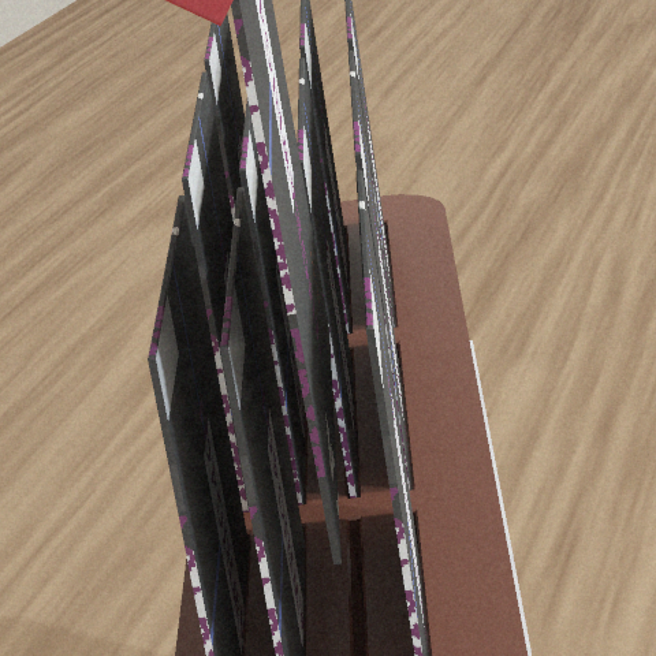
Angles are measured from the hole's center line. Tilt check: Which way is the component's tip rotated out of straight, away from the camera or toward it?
The tip is rotated 6° away from the camera.
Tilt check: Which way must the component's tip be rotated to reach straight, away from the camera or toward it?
The tip must be rotated 6° toward the camera.
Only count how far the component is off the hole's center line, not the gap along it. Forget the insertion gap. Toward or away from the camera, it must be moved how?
Toward the camera
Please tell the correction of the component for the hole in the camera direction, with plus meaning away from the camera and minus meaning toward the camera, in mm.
-1.3 mm
